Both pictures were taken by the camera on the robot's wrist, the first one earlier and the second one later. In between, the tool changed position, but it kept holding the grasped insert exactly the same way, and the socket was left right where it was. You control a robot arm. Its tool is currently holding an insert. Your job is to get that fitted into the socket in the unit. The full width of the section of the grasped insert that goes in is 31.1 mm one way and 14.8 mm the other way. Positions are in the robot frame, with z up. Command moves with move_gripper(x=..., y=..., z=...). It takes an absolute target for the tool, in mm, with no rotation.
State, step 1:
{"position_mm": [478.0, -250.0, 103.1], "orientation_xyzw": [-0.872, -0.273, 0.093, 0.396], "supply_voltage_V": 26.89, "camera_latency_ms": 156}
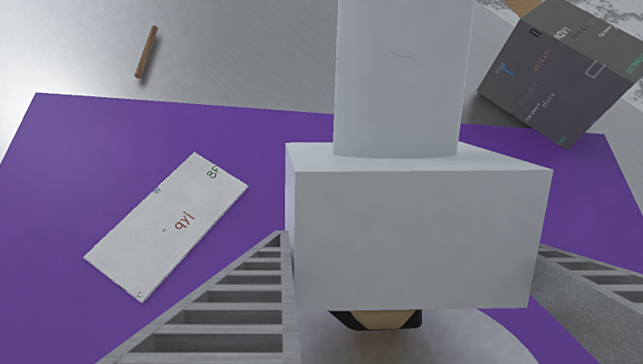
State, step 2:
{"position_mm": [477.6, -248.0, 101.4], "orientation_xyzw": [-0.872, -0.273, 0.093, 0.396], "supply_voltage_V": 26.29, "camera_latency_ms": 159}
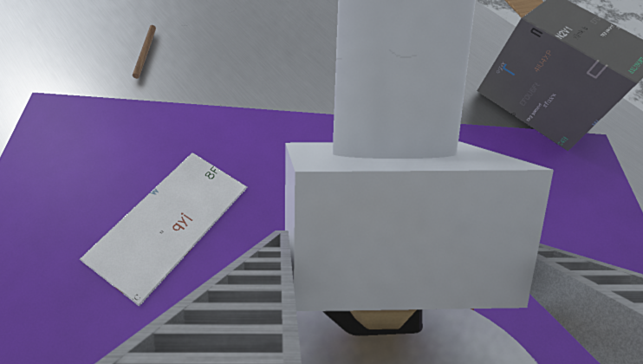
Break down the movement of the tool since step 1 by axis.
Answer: [-0.4, 2.0, -1.7]
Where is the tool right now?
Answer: [477.6, -248.0, 101.4]
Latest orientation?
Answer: [-0.872, -0.273, 0.093, 0.396]
